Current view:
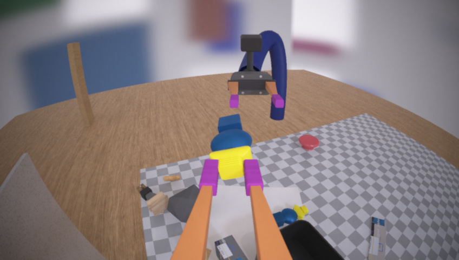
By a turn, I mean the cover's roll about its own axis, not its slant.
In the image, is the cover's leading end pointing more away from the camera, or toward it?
away
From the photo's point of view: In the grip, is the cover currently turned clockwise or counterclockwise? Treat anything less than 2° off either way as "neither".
counterclockwise
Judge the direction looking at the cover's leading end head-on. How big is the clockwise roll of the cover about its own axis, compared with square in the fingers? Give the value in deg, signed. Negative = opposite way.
12
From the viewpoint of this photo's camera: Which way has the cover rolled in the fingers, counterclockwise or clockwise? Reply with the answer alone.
counterclockwise
